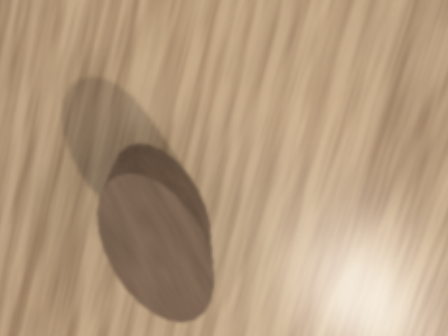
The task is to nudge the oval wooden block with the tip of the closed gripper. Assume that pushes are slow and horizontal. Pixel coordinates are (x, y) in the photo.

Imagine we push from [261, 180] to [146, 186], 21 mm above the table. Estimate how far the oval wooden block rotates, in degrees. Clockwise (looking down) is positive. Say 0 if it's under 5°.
-37
